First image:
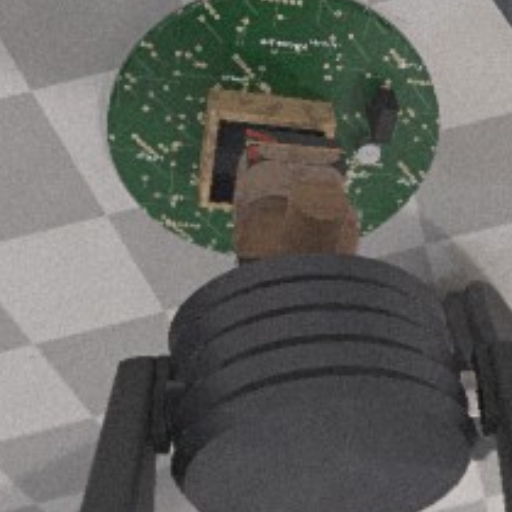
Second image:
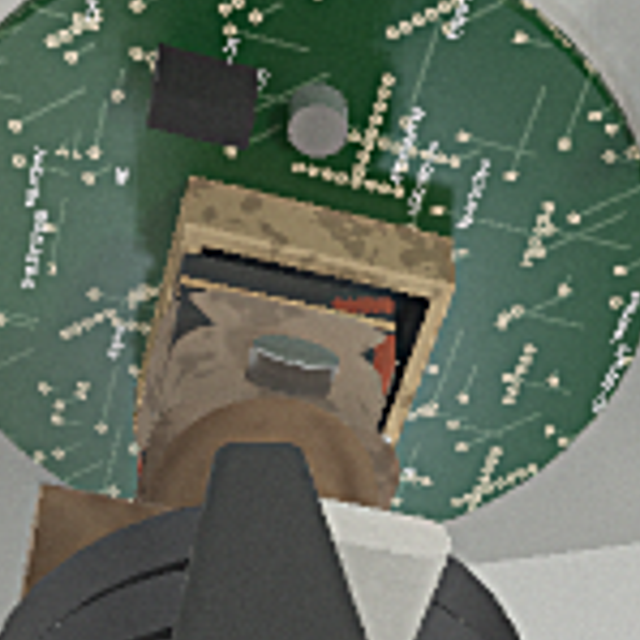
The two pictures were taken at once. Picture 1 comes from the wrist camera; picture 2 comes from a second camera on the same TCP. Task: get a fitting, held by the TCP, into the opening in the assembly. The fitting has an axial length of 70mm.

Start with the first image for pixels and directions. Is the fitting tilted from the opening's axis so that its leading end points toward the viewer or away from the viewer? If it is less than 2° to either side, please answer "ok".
ok
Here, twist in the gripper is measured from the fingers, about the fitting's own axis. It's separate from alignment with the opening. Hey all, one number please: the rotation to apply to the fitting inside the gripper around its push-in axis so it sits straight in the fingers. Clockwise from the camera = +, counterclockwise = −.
-12°
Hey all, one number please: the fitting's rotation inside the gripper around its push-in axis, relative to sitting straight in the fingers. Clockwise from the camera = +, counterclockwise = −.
12°
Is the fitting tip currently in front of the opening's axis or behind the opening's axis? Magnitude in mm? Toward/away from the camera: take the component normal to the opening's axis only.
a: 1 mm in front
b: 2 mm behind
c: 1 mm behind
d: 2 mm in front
d
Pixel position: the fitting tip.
[286, 169]
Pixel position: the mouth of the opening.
[266, 167]
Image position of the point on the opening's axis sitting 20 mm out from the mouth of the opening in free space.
[274, 236]
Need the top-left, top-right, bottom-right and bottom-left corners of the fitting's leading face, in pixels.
[247, 128], [337, 138], [321, 205], [237, 199]
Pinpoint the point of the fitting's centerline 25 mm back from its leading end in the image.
[300, 259]
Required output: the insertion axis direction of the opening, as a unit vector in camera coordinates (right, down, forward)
[-0.20, -0.76, 0.62]
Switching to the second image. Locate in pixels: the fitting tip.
[265, 353]
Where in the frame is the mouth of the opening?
[289, 363]
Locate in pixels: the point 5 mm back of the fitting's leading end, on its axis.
[264, 390]
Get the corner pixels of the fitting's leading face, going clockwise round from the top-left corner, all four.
[187, 252], [386, 297], [336, 445], [148, 407]
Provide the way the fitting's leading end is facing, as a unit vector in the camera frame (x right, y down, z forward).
[-0.06, -0.74, 0.67]
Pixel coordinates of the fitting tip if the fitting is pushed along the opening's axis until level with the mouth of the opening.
[265, 327]
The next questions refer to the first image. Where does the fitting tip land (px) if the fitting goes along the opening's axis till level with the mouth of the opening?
[284, 157]
